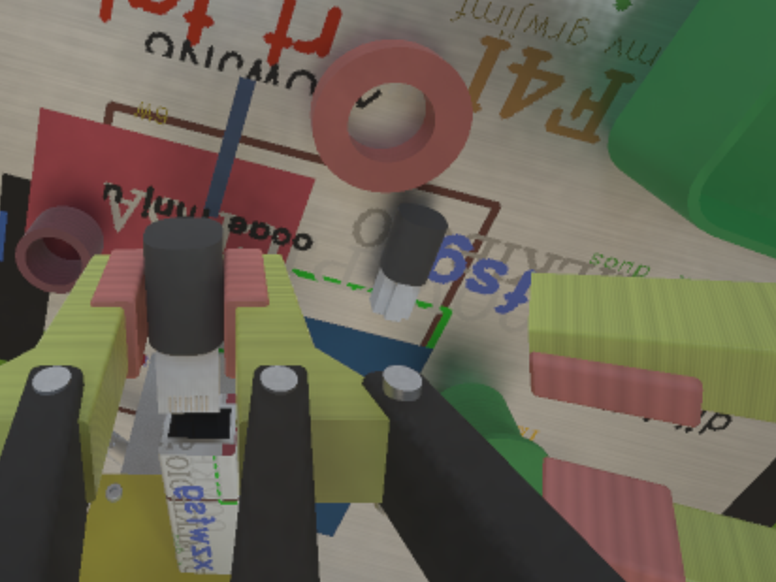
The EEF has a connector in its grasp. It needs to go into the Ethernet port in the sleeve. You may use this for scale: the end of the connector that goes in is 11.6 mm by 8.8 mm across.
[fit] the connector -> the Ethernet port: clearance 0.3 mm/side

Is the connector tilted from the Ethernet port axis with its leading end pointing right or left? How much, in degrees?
left, 5 deg
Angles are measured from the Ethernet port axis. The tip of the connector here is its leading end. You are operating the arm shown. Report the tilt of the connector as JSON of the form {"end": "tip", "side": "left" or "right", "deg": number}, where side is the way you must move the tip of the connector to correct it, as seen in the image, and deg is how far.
{"end": "tip", "side": "right", "deg": 5}
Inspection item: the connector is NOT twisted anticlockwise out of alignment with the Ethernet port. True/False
False
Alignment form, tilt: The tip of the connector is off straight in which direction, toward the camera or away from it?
The tip is off straight by 7° toward the camera.
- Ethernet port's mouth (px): (200, 422)
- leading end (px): (189, 401)
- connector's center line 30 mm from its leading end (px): (184, 262)
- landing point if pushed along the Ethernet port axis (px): (192, 423)
